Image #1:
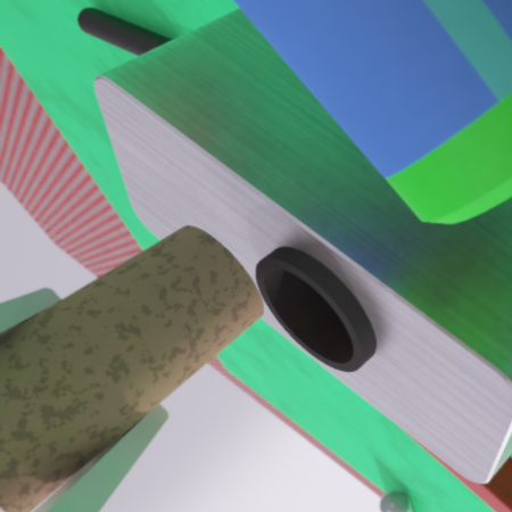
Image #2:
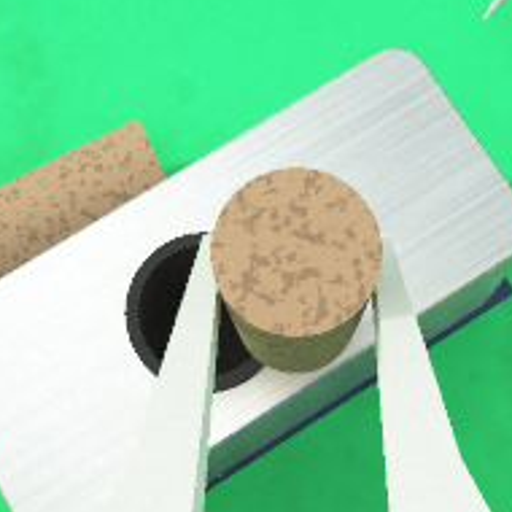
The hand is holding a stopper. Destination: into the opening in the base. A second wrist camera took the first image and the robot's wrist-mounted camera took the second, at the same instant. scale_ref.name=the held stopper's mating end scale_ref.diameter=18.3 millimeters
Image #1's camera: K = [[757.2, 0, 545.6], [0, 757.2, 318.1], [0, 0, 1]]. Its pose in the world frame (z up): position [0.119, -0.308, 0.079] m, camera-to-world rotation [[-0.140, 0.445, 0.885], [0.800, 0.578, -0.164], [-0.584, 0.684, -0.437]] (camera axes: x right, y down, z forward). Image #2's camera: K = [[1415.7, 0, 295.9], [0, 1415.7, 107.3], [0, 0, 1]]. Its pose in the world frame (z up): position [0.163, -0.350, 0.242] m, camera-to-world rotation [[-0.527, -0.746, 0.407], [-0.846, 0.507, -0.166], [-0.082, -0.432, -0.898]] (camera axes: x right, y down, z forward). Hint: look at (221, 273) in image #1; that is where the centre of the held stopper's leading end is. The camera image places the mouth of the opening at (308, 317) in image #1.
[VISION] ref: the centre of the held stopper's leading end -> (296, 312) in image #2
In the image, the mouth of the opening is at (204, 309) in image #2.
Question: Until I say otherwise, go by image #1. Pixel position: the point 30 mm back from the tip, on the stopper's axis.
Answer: (31, 410)
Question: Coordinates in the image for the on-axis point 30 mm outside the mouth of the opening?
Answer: (148, 449)
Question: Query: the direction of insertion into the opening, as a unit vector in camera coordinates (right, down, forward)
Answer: [0.56, -0.61, 0.57]
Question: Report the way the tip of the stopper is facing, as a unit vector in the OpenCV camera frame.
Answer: [0.56, -0.61, 0.57]
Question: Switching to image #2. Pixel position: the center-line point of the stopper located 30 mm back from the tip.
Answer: (296, 268)
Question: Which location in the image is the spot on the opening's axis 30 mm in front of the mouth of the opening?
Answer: (189, 267)
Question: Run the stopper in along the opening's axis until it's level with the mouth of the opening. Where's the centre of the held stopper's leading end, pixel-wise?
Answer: (296, 320)
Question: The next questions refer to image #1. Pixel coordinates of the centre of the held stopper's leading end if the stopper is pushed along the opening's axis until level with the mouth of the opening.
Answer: (256, 248)
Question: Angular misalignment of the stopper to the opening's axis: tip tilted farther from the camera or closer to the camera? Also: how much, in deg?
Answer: 0°
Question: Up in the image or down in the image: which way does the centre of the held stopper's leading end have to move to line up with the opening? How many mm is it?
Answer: Down, 13.1 mm
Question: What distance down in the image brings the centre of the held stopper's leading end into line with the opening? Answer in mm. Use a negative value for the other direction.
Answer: 13.1
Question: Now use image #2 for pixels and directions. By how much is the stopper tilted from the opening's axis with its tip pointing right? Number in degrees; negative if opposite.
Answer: 0
